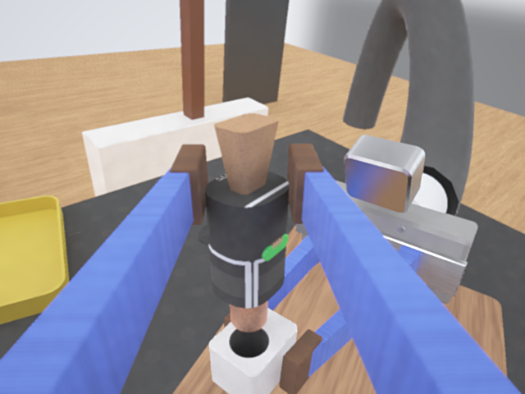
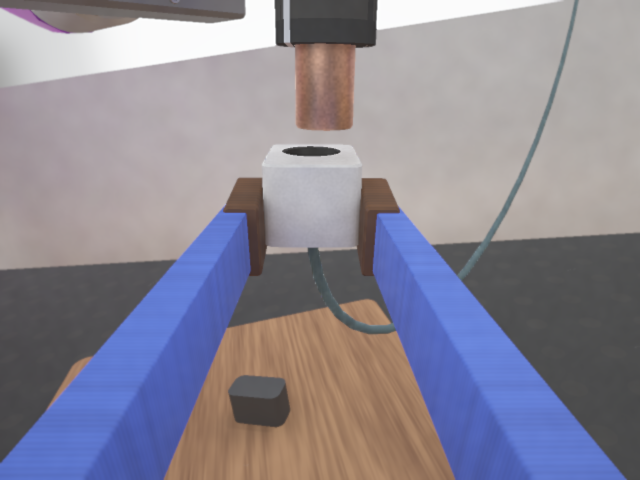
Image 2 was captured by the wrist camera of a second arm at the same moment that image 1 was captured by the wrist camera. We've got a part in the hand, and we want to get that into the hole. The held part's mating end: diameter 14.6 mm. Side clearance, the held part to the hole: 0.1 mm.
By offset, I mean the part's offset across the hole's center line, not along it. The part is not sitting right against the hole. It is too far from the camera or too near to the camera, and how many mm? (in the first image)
Too far from the camera, by 5 mm.
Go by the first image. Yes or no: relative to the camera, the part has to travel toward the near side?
Yes
